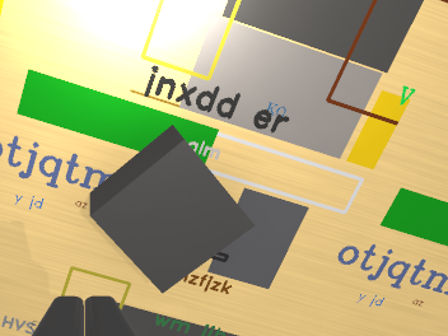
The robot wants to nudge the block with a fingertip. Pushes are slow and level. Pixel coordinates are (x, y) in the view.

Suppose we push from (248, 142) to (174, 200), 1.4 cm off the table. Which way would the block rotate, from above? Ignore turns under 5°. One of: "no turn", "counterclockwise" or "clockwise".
no turn
